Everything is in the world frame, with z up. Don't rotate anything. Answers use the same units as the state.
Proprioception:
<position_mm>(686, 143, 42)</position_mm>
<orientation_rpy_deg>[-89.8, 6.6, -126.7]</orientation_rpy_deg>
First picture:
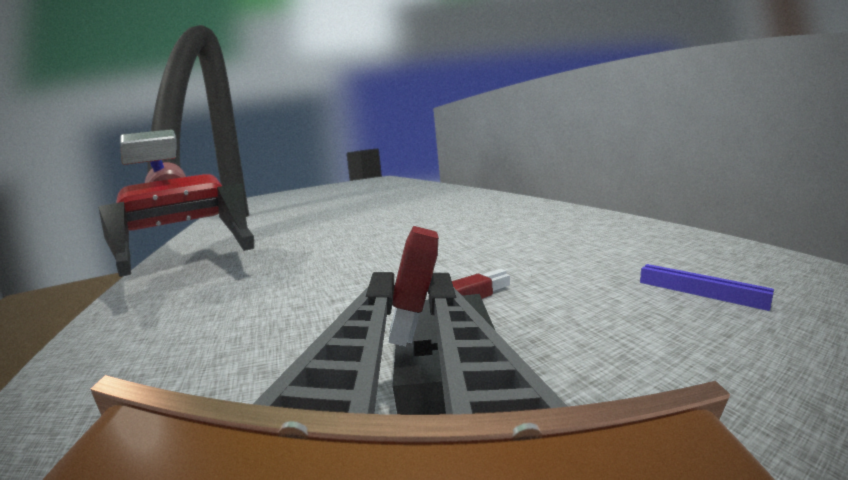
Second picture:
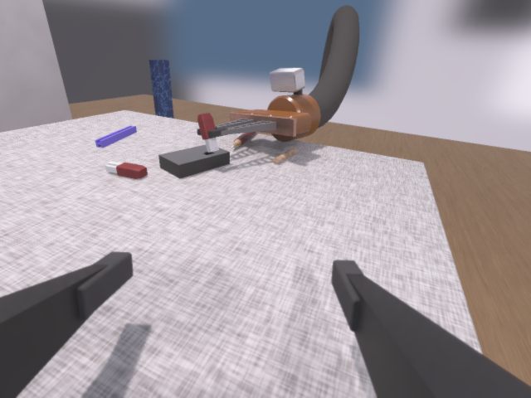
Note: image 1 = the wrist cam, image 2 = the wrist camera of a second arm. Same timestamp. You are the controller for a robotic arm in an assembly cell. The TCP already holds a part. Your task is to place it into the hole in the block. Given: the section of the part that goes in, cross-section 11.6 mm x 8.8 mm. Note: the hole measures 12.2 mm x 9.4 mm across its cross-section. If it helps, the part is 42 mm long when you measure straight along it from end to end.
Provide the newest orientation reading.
[-89.8, 6.6, -126.7]
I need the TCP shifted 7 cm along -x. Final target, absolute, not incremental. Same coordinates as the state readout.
(616, 143, 42)
